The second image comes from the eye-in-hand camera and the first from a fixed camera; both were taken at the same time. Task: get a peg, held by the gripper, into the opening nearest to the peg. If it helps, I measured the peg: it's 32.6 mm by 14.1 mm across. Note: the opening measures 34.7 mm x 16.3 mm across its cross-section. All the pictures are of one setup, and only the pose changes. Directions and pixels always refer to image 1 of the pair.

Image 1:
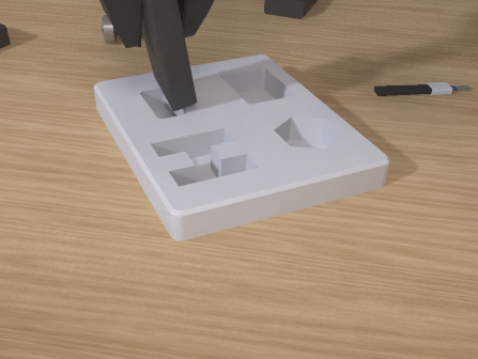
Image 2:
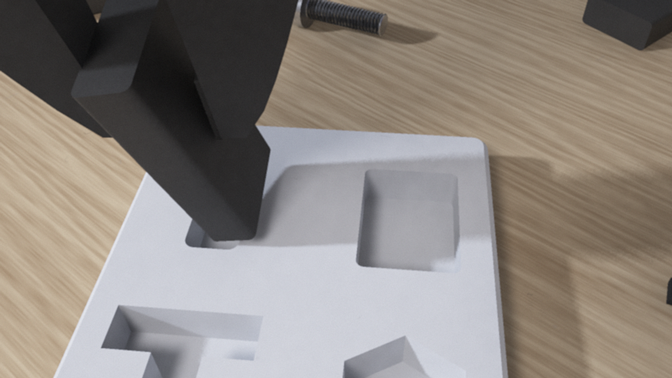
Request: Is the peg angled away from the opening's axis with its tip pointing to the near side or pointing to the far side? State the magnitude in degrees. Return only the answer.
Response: Far side, 17°
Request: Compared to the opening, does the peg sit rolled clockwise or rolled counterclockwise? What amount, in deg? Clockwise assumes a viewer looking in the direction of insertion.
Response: Clockwise, 1°
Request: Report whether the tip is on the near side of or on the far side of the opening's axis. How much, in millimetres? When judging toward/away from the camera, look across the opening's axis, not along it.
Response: Far side, 1.1 mm

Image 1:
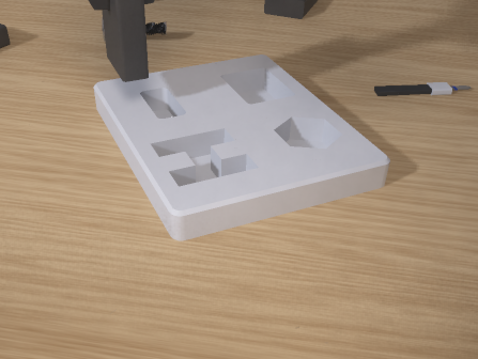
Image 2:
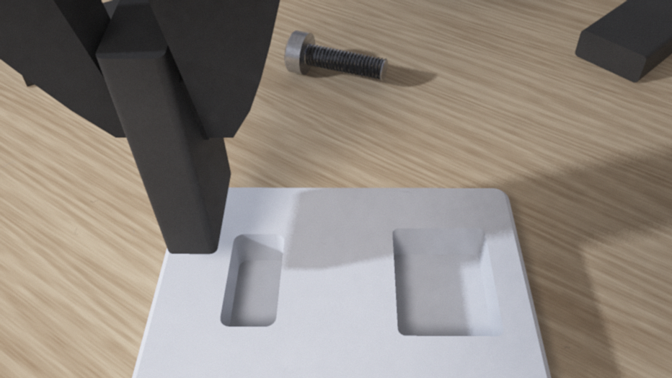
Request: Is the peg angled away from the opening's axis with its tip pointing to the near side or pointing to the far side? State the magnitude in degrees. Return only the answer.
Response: Far side, 3°
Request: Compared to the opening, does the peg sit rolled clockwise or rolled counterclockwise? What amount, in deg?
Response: 0°
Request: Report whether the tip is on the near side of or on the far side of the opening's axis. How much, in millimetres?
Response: Far side, 6.5 mm
